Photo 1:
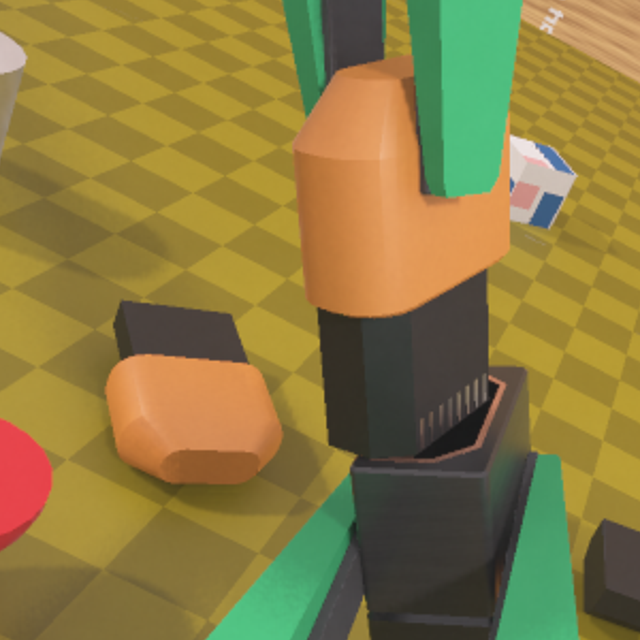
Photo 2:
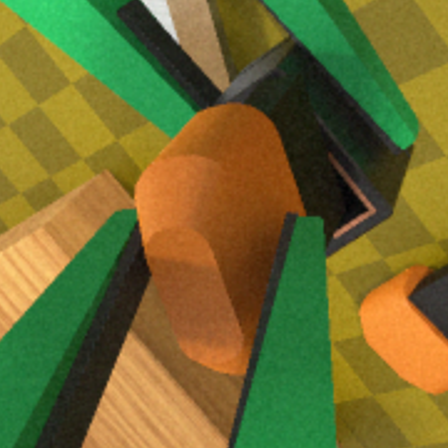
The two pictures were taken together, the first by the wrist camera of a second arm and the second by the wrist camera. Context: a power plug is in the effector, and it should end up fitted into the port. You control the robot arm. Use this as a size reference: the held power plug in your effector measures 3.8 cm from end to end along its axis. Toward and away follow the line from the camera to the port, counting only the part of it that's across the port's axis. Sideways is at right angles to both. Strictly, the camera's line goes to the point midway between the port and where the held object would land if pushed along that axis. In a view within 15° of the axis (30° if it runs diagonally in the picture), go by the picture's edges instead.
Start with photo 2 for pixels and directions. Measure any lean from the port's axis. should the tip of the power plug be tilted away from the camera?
yes

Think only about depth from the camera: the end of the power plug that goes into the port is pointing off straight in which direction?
Toward the camera

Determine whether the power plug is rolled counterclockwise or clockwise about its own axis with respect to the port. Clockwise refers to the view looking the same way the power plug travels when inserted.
Clockwise

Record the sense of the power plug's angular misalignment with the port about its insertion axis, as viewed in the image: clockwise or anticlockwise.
clockwise

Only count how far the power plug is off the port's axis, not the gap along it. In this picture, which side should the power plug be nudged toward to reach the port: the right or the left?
It should be nudged toward the right.

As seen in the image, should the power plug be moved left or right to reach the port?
Right

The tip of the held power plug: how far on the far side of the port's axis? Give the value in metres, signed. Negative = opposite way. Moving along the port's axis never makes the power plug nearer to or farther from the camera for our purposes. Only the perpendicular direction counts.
-0.0031

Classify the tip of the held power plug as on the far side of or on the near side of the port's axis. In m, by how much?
0.0031 m to the near side

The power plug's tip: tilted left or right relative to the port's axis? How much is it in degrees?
1 degree right

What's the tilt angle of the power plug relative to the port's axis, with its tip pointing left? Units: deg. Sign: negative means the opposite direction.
-1

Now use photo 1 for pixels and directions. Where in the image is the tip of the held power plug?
(420, 417)

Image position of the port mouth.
(446, 412)

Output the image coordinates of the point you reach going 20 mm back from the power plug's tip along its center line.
(413, 247)

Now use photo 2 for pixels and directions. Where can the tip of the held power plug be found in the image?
(291, 147)

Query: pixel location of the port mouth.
(294, 170)

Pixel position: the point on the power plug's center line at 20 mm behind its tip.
(247, 215)

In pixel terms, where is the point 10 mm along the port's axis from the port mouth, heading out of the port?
(276, 201)

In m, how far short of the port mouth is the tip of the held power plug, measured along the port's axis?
0.0008 m

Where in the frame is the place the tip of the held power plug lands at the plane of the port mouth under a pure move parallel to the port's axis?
(293, 145)

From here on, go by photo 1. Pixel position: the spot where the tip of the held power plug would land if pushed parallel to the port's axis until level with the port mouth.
(421, 423)

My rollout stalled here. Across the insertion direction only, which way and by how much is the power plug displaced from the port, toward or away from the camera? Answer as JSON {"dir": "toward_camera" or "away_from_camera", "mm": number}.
{"dir": "toward_camera", "mm": 2.1}

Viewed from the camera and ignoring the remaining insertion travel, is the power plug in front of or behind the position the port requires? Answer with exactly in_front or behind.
in_front
